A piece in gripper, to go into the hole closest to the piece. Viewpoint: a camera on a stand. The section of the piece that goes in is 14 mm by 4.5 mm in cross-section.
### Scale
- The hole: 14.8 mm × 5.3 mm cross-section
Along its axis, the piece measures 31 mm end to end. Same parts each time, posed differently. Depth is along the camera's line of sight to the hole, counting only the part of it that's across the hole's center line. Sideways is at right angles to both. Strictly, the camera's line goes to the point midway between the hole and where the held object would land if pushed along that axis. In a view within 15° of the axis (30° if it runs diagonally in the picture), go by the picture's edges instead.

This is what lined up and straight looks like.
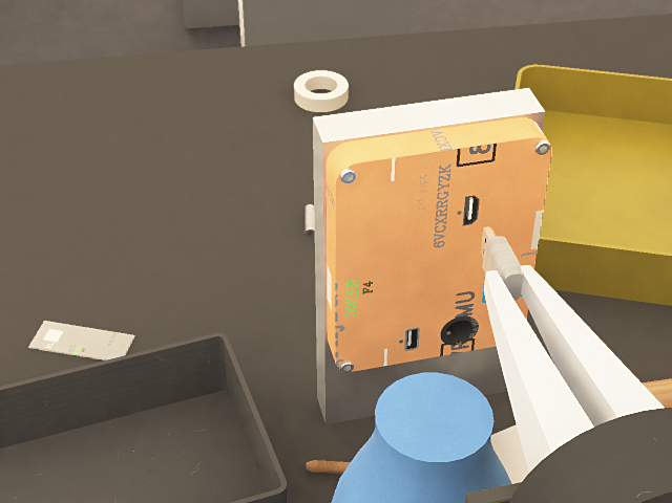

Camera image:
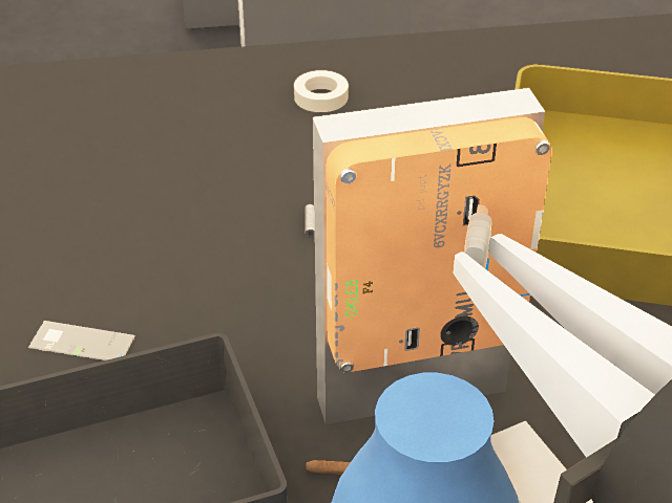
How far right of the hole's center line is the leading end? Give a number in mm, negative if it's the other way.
3
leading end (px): (482, 218)
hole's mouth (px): (471, 210)

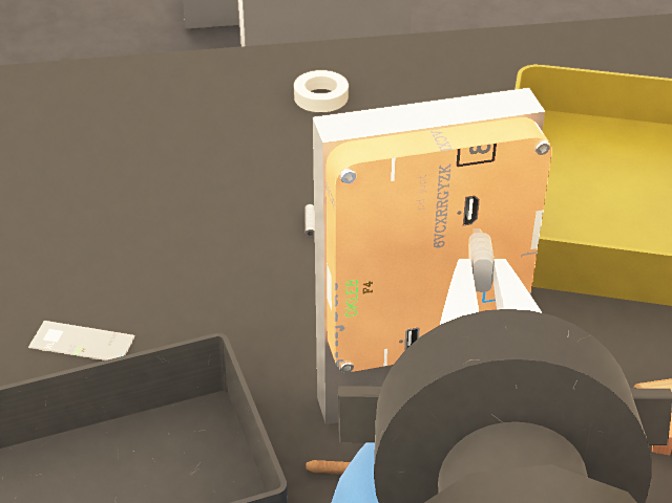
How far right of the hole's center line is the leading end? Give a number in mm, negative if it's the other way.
-4
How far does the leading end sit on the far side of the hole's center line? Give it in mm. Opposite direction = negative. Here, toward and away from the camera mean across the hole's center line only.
8
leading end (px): (478, 243)
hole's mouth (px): (471, 210)
